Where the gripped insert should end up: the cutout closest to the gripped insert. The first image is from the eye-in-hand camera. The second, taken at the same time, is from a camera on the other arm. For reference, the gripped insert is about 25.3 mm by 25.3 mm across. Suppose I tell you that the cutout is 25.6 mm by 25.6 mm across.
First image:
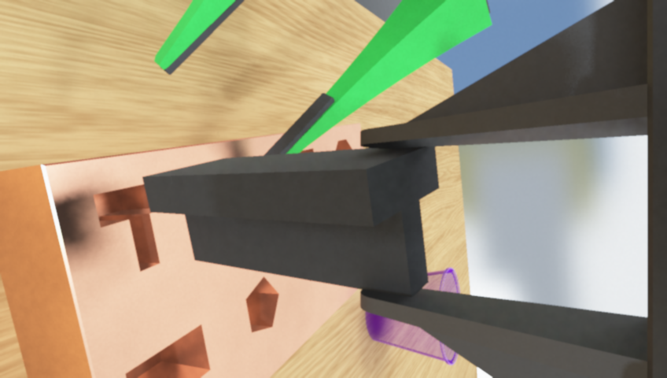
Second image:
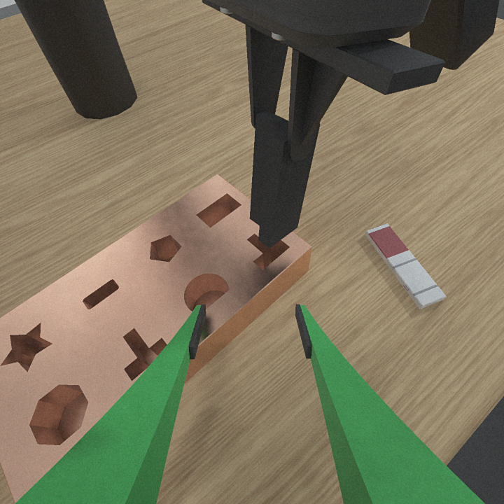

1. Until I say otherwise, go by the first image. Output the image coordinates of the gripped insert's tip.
(196, 212)

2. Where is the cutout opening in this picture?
(141, 227)

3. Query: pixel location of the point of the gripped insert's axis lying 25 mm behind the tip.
(258, 215)

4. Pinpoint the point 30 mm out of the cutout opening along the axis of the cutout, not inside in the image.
(216, 225)

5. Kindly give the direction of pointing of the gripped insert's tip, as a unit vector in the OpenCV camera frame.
[-0.79, 0.00, 0.61]

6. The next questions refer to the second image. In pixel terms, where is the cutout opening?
(263, 247)

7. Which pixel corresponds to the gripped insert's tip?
(268, 226)

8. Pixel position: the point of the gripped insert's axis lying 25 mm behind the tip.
(272, 193)

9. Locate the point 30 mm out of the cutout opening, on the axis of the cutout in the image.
(261, 219)

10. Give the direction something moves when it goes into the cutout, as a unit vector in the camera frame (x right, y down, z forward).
[0.06, 0.55, 0.83]

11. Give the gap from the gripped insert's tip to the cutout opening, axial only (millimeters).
25.2

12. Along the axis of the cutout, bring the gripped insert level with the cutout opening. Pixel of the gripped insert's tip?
(269, 249)

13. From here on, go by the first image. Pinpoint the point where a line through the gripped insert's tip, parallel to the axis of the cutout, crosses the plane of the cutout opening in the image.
(134, 215)

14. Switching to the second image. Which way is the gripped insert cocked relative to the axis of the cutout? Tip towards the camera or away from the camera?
towards

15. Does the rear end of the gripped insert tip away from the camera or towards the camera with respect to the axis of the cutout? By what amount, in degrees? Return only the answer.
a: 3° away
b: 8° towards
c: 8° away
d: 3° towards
c

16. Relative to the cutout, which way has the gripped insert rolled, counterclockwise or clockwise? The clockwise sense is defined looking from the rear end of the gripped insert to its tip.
counterclockwise

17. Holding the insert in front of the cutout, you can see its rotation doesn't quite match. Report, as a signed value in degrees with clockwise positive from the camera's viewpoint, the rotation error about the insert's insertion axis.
-2 degrees

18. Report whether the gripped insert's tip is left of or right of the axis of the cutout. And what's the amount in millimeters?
3.9 mm right

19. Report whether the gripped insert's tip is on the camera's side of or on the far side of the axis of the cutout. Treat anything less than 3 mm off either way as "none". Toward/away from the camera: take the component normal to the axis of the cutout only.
none

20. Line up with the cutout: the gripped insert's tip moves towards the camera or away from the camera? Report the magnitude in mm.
2.1 mm away

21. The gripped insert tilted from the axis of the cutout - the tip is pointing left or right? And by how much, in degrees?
7° left

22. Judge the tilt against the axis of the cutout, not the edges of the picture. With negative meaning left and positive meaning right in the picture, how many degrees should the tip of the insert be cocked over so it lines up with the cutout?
7°

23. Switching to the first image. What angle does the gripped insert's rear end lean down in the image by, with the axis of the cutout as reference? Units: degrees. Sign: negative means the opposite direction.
4
